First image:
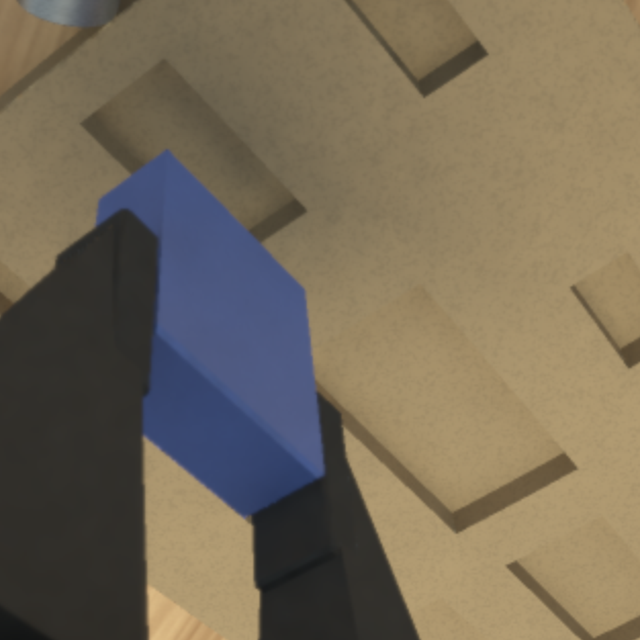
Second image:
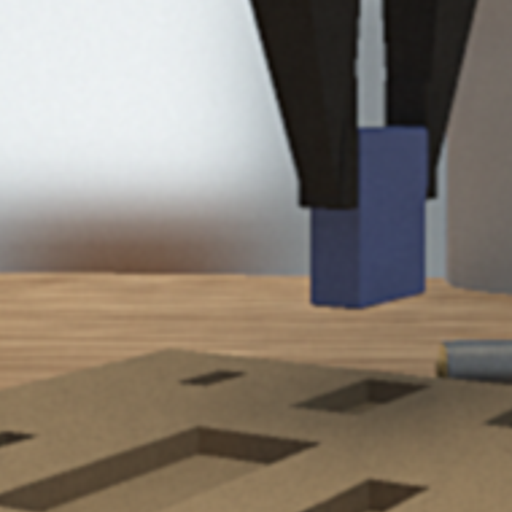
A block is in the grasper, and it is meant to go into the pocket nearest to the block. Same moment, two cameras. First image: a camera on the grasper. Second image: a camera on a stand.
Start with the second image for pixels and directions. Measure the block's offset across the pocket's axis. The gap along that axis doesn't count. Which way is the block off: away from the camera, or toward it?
toward
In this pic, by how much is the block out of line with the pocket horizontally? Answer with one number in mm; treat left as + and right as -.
-1 mm
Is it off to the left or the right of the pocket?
right
